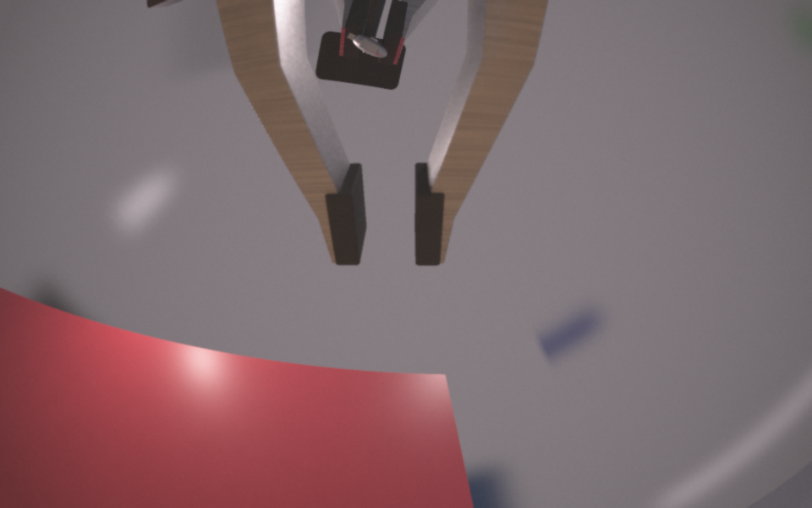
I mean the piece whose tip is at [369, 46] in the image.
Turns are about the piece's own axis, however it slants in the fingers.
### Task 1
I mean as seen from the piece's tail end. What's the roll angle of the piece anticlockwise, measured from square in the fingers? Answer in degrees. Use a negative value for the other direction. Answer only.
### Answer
20
